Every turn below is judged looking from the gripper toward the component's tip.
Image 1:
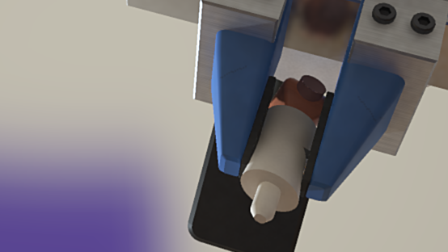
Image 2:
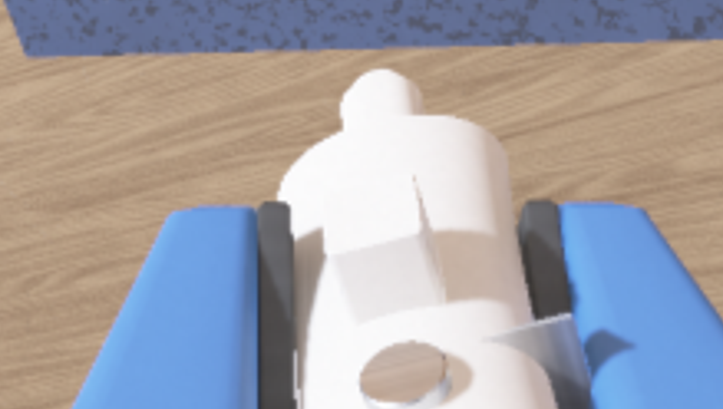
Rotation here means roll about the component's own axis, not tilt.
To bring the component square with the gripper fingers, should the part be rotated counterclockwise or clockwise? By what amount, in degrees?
Clockwise, 17°
